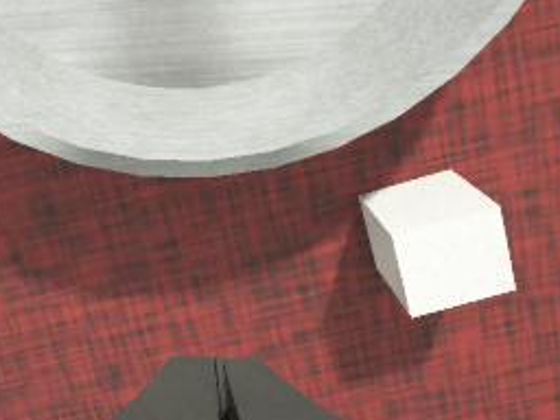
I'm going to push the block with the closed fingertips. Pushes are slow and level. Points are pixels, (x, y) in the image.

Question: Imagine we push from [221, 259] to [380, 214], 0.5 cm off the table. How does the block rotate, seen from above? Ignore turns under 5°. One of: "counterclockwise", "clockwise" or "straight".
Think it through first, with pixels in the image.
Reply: In the image, it goes mostly right.
The center of mass is at [432, 239]. Projected to the push's height, it's at [419, 226].
The push's line passes above the center of mass.
Pushing right, above the center of mass, turns it clockwise.
Answer: clockwise
